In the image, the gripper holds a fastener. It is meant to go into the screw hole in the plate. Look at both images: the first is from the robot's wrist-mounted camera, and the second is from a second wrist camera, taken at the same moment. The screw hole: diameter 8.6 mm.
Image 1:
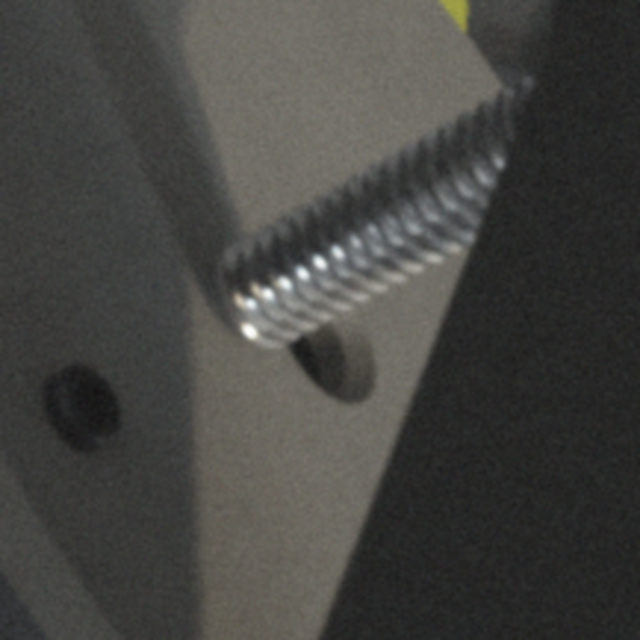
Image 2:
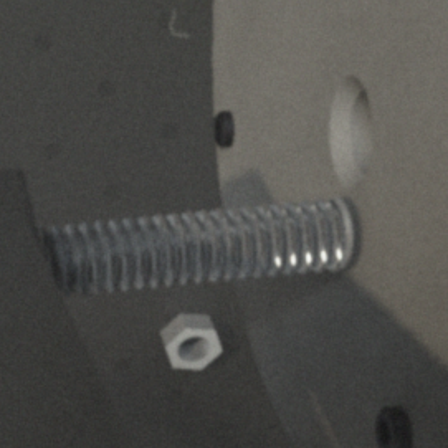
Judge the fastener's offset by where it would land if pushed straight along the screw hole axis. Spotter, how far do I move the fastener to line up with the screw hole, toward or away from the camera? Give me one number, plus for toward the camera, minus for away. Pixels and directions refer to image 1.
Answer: -9 mm
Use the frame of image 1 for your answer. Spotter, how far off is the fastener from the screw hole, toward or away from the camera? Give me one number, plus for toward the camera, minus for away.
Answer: +9 mm
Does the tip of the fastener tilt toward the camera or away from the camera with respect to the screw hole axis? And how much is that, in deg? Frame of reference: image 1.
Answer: Away, 1 degree
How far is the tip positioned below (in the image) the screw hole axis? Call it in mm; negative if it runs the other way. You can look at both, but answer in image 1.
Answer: -5
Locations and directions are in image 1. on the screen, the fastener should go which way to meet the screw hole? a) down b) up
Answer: a
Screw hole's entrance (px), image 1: [325, 330]
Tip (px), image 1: [251, 298]
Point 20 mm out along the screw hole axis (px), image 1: [548, 206]
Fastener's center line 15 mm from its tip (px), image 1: [423, 202]
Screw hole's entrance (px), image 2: [350, 133]
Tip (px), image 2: [339, 233]
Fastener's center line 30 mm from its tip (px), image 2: [51, 262]
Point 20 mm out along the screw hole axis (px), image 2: [153, 151]
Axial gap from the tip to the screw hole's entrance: 1 mm
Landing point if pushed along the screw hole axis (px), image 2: [353, 232]
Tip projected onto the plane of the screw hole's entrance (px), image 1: [236, 307]
